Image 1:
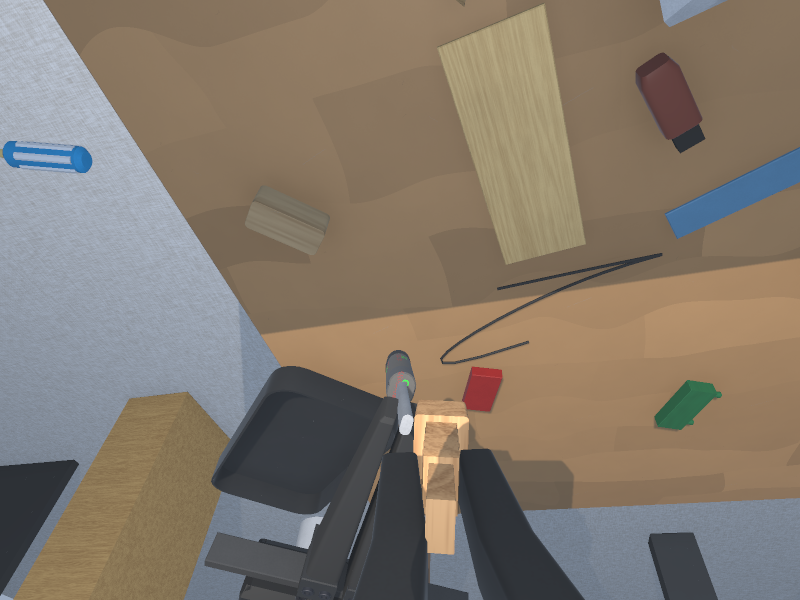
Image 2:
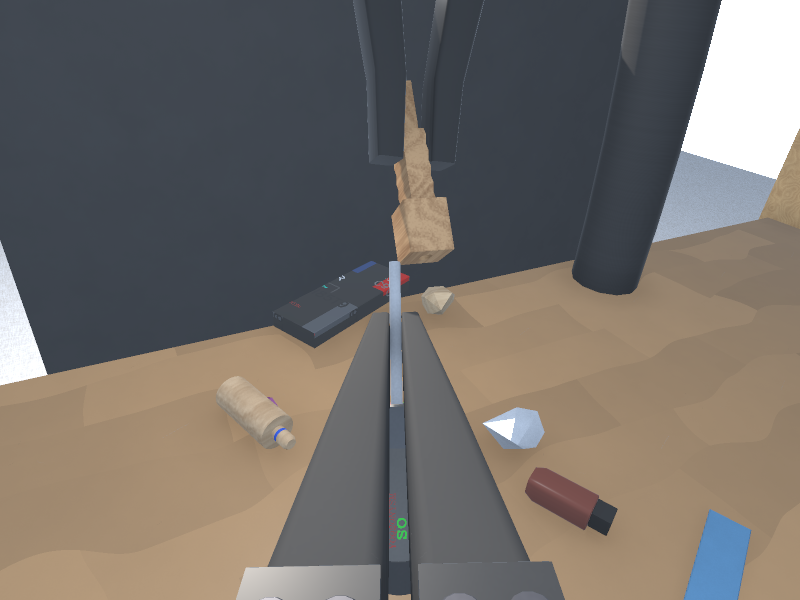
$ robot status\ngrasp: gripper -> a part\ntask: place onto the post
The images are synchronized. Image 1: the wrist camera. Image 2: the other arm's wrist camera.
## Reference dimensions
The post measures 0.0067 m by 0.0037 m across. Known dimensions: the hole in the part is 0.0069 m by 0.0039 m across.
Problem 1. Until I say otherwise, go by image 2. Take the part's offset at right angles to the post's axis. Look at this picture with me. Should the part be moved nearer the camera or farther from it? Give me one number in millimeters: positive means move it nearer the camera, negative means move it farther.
+3 mm

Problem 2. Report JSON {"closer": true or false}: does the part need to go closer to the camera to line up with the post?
{"closer": true}

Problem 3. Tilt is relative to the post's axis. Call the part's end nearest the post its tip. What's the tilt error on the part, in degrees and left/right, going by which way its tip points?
7° right

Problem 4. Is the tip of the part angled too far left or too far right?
Too far right

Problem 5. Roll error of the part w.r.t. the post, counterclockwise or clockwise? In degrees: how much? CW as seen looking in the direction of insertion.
counterclockwise, 14°

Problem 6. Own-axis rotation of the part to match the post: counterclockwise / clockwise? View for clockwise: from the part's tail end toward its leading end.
clockwise

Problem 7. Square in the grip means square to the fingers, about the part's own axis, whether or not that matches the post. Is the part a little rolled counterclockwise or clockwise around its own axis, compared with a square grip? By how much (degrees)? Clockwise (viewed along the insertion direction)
clockwise, 4°

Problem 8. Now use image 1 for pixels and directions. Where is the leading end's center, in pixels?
x=440, y=428

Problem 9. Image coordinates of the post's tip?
x=406, y=424

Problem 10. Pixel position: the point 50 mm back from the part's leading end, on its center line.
x=440, y=499

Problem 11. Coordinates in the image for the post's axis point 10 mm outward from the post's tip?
x=407, y=435

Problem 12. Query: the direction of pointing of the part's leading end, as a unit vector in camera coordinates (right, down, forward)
[0.09, -0.04, 1.00]

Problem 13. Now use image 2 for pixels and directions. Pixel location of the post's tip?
x=394, y=263

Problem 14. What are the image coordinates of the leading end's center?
x=425, y=257

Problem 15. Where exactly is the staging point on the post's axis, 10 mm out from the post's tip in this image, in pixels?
x=394, y=233

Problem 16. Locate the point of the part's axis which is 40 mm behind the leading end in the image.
x=408, y=145

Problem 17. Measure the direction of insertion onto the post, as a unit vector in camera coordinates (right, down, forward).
[0.02, 0.99, -0.14]

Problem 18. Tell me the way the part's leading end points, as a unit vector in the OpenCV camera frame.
[0.14, 0.98, -0.14]

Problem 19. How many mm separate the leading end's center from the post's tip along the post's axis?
2 mm

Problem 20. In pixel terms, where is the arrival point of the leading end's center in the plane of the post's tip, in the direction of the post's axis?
x=425, y=264

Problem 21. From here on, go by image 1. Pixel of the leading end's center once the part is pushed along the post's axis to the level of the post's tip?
x=439, y=426
